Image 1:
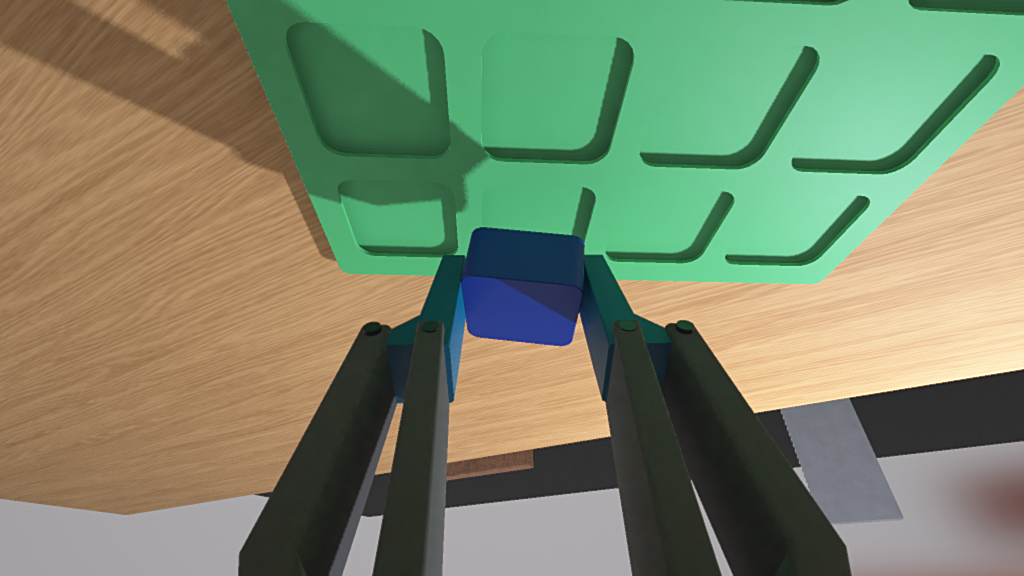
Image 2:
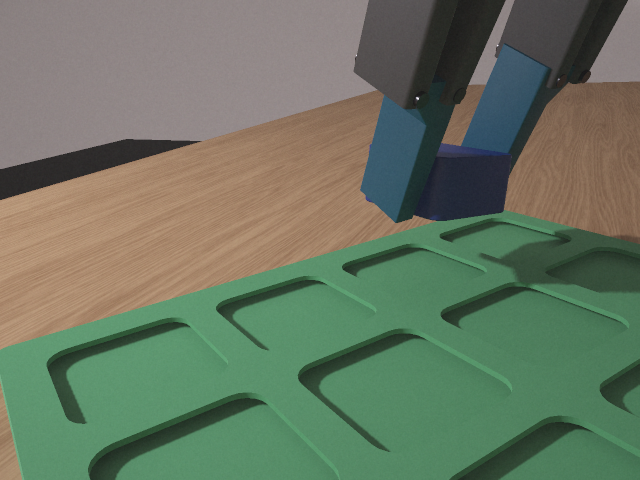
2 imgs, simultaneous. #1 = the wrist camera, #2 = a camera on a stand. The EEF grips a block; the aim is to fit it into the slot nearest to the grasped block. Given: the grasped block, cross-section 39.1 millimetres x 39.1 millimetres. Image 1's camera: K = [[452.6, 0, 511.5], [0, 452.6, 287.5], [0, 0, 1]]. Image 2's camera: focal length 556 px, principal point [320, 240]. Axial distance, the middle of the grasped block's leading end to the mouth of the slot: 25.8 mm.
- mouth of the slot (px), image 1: [535, 226]
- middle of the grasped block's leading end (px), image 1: [526, 266]
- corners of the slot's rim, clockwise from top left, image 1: [481, 183], [599, 187], [579, 260], [482, 258]
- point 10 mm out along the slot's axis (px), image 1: [536, 244]
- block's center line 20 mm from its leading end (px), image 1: [520, 311]
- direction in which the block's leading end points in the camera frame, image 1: [0.12, -0.80, 0.58]
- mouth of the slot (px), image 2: [412, 268]
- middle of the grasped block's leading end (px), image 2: [433, 205]
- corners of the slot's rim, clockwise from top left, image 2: [334, 266], [415, 241], [495, 270], [408, 303]
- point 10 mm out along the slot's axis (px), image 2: [412, 244]
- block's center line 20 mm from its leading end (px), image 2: [439, 152]
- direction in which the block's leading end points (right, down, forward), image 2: [-0.06, 0.96, 0.27]
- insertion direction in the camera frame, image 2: [0.05, 0.94, 0.33]
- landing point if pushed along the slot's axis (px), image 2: [432, 269]
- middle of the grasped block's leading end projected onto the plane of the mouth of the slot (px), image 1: [524, 216]
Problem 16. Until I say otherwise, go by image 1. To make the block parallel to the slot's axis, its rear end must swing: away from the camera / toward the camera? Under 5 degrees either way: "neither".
neither
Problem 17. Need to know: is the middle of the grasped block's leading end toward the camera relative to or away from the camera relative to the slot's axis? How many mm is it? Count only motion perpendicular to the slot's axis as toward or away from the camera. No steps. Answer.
toward, 6.3 mm
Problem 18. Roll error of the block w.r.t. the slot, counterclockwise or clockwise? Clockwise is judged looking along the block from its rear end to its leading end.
counterclockwise
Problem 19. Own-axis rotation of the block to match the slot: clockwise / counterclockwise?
clockwise
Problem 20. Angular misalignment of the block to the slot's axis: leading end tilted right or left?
right
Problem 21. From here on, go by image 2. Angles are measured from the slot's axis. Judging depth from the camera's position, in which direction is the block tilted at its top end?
Away from the camera's position
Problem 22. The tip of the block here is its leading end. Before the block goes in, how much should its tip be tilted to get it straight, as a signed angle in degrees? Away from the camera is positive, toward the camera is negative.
+4.9°
